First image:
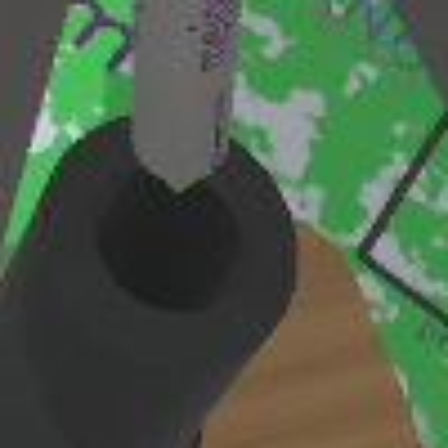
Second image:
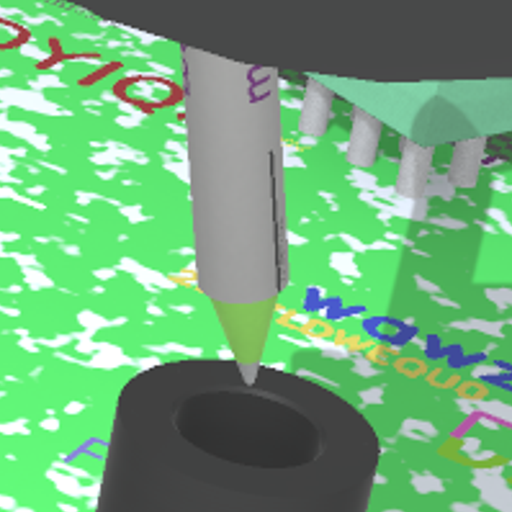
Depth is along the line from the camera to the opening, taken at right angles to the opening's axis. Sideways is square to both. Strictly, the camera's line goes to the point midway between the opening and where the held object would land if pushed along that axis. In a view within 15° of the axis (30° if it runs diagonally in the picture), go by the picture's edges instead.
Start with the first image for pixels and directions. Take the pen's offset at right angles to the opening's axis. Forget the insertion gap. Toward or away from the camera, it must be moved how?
Toward the camera

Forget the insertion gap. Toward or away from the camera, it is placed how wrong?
Too far away from the camera

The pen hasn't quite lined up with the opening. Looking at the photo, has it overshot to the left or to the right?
It has overshot to the left.

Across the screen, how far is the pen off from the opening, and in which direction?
1.6 mm to the left

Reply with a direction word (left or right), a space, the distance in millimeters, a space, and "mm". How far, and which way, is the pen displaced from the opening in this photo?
left 1.6 mm

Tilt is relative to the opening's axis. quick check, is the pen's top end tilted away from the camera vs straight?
no

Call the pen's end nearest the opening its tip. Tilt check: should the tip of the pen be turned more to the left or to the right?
left

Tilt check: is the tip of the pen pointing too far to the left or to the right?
right
